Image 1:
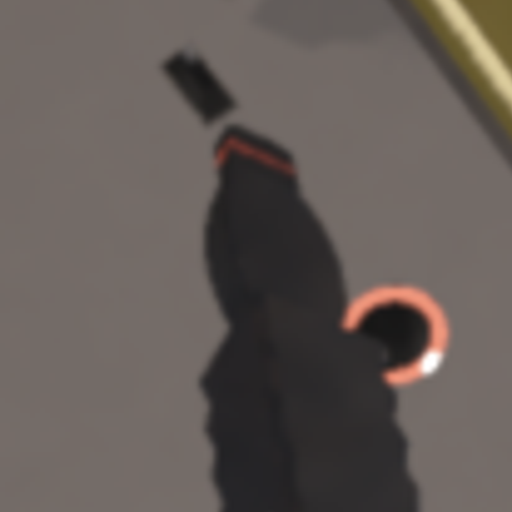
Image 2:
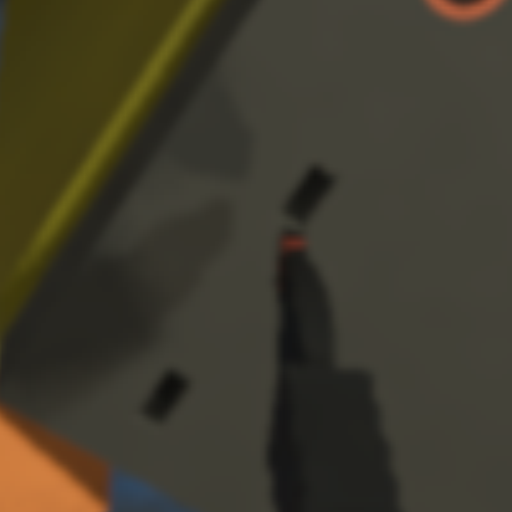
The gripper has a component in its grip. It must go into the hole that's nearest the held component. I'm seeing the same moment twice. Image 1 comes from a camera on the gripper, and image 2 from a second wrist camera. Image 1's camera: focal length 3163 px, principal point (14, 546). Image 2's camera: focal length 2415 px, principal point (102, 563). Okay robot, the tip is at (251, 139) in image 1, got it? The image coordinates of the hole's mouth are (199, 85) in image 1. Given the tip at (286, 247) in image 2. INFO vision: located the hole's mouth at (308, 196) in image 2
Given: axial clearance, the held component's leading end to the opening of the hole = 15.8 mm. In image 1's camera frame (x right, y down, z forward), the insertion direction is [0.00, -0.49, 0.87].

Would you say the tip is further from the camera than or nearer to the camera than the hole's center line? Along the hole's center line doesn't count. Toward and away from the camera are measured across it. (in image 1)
Nearer

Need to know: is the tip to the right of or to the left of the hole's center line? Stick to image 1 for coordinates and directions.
Right

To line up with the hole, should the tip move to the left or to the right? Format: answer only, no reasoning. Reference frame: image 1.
Left

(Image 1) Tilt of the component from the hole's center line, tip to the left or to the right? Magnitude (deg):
0.0°

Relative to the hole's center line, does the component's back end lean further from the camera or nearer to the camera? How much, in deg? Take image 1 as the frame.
0.8° further

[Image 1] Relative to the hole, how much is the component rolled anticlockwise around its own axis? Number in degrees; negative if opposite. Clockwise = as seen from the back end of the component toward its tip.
27.0
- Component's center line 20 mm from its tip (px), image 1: (273, 265)
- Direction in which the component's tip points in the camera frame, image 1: [-0.01, -0.51, 0.86]
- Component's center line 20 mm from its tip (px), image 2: (304, 342)
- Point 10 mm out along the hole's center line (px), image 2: (315, 237)
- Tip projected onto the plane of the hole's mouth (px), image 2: (276, 180)
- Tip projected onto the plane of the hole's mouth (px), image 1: (235, 55)
